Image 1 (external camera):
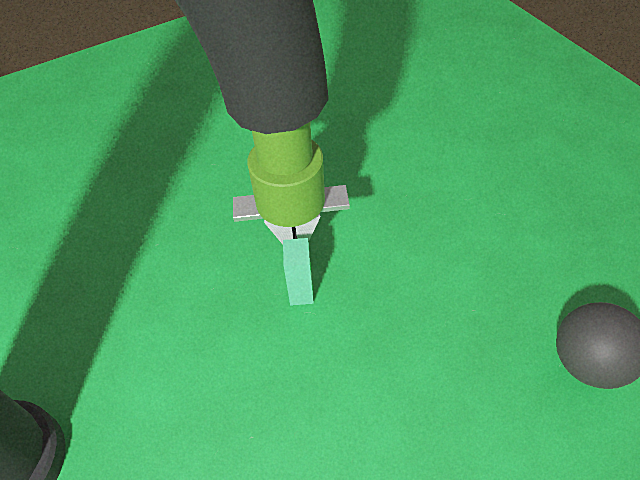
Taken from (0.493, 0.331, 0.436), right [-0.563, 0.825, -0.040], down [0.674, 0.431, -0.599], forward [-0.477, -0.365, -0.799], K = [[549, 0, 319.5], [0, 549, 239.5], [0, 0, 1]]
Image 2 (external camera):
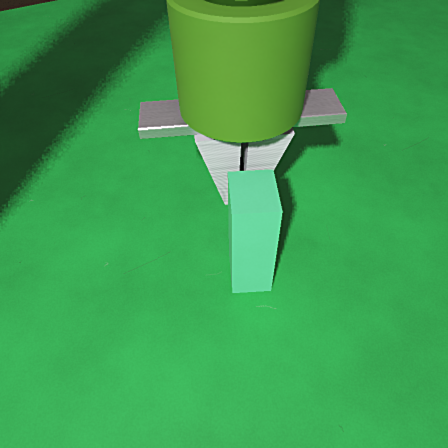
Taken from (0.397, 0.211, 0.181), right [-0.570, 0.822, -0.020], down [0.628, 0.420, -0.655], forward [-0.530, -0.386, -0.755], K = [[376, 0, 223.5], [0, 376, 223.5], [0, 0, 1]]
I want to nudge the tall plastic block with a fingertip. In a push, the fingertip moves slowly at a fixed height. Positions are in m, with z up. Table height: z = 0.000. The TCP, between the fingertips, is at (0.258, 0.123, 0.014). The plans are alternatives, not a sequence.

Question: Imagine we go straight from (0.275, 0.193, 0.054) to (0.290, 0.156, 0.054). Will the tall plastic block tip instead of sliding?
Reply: Yes

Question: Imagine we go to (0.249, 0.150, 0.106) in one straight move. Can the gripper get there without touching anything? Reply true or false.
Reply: true

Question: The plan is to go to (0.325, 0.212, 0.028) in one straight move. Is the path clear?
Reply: No
